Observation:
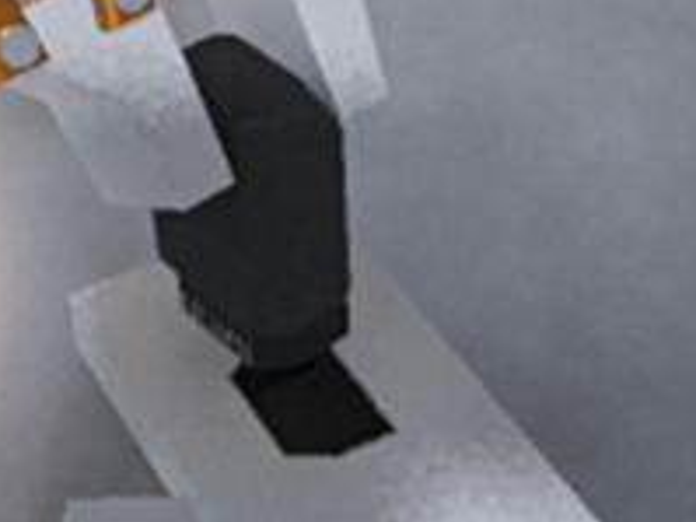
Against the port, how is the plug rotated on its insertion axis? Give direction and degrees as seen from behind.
Anticlockwise 12°

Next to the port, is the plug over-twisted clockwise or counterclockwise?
counterclockwise

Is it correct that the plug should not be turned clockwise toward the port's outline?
No

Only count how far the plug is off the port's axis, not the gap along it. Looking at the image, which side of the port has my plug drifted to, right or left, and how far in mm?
Left, 5.6 mm

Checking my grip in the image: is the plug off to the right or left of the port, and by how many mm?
Left, 5.6 mm

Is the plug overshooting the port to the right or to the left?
left

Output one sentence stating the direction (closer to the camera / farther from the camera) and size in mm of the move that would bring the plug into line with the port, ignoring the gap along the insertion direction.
Move it 12.6 mm closer to the camera.
